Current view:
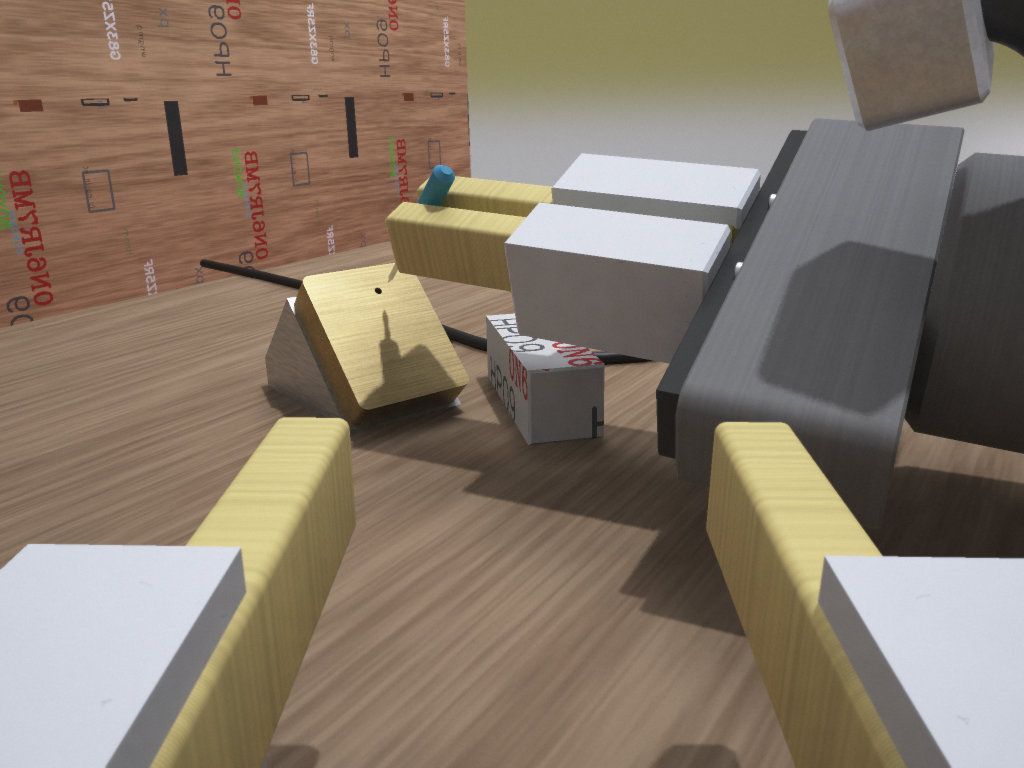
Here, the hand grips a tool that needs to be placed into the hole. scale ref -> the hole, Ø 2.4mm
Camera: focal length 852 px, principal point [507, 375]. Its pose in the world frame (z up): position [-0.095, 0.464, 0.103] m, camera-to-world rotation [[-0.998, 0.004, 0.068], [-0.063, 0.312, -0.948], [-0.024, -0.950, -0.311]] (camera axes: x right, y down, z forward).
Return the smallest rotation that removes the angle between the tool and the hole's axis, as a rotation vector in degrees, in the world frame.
[0, 0, 0]
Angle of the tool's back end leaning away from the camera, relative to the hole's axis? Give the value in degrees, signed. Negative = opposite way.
0
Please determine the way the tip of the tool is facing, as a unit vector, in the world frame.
[0.46, -0.53, -0.71]
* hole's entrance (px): [378, 290]
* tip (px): [388, 282]
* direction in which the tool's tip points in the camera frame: [-0.41, 0.51, 0.76]
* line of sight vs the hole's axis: 41°
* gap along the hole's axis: 7.0 mm
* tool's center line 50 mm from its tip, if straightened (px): [440, 181]
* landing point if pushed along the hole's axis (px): [382, 294]
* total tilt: 0°
